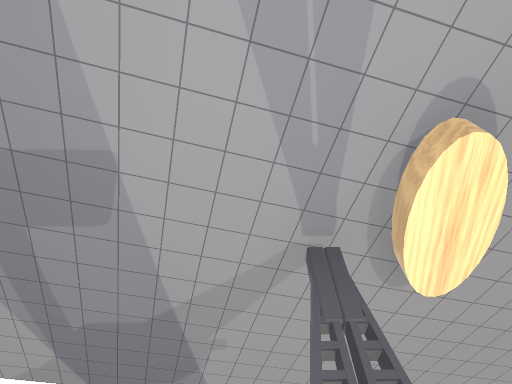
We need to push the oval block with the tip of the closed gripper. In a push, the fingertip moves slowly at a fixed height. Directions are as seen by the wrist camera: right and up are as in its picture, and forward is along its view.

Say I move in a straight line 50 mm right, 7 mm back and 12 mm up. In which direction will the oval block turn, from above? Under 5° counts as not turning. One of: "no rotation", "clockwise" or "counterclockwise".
counterclockwise
